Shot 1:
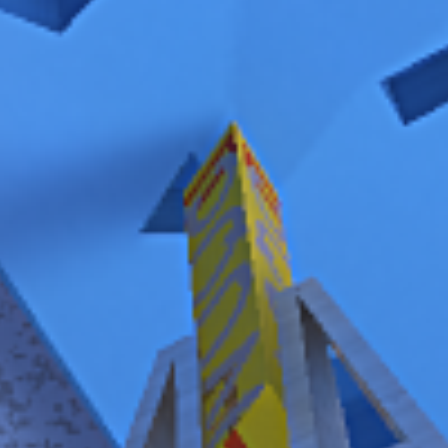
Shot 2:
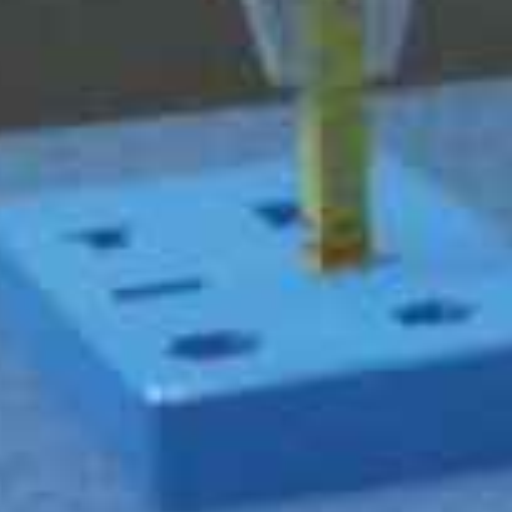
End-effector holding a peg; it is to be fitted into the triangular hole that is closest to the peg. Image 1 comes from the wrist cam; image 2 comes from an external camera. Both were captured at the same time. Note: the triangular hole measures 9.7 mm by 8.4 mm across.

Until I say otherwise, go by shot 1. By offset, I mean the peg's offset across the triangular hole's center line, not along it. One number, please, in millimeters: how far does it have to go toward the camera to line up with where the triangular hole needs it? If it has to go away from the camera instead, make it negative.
-3.5 mm
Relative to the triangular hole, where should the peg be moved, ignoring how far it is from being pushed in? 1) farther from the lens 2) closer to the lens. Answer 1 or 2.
1
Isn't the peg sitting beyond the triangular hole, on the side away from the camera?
No
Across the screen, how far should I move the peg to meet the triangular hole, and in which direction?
4.4 mm to the left
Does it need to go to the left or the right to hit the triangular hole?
left
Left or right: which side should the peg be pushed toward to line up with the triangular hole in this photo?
left
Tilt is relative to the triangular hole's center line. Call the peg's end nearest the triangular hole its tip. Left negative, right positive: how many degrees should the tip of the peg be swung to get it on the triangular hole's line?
-2°
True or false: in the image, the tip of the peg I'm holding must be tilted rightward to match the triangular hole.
False
